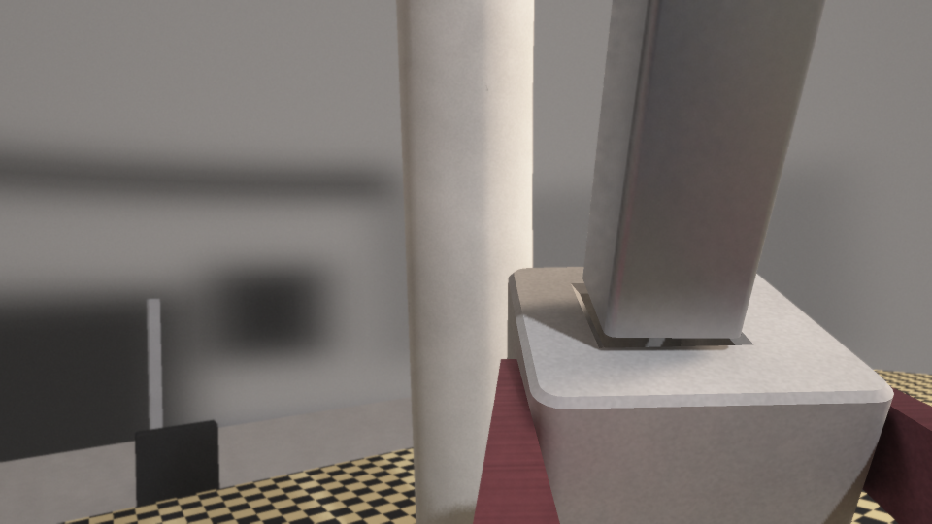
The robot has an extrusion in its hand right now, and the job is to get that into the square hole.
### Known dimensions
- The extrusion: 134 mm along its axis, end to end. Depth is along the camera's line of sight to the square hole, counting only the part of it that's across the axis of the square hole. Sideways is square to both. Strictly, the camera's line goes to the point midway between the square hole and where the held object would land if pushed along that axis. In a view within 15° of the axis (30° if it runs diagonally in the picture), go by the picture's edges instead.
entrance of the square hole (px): (652, 310)
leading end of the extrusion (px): (654, 303)
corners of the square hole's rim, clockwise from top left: (580, 286), (689, 284), (739, 340), (606, 342)
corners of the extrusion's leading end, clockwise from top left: (581, 274), (694, 275), (744, 338), (605, 337)
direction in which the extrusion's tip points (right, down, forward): [0.00, 0.90, 0.44]
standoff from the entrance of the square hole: 3.4 mm
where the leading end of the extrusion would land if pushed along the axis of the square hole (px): (652, 322)
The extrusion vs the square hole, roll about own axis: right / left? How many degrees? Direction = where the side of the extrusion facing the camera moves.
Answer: 1° left
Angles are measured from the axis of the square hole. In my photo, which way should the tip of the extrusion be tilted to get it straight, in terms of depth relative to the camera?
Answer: Toward the camera
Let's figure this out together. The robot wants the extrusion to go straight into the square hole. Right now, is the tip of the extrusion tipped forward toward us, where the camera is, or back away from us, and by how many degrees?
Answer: Back away from us, 2 degrees.
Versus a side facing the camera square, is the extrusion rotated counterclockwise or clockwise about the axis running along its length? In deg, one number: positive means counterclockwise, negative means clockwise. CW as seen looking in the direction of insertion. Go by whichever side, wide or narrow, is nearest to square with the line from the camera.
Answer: 21
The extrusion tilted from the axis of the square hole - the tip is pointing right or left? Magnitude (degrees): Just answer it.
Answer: 2° left
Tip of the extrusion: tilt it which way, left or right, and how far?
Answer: 2° to the right
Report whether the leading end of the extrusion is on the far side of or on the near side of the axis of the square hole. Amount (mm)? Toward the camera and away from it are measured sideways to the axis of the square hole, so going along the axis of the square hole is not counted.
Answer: 4.1 mm to the near side
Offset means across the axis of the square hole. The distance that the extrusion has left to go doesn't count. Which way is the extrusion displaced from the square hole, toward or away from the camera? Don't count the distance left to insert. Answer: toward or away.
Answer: toward
